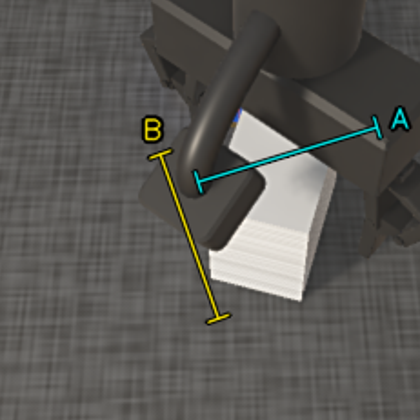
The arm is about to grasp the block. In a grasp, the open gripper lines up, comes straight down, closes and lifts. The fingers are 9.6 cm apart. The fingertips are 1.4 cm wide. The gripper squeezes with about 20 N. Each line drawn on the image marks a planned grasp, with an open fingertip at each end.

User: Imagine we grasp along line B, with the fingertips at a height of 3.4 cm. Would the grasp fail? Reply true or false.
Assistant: true
